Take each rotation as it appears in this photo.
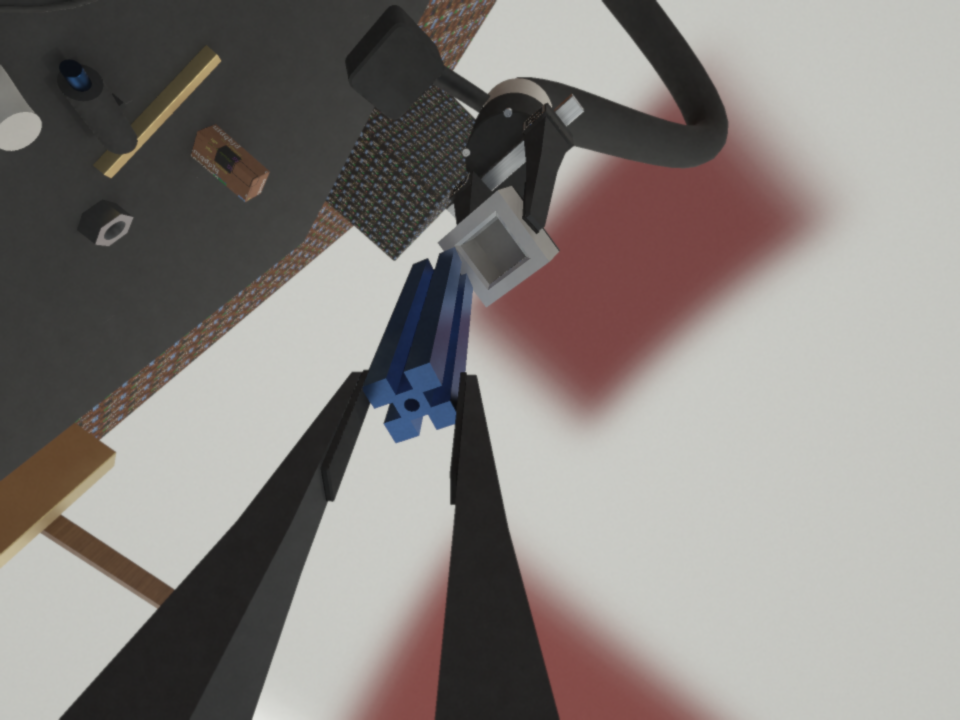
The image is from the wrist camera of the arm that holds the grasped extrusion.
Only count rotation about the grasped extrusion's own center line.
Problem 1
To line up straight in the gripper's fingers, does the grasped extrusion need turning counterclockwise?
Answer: no
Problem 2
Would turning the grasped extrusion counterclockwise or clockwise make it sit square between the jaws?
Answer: clockwise
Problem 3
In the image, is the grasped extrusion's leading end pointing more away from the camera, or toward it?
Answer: away
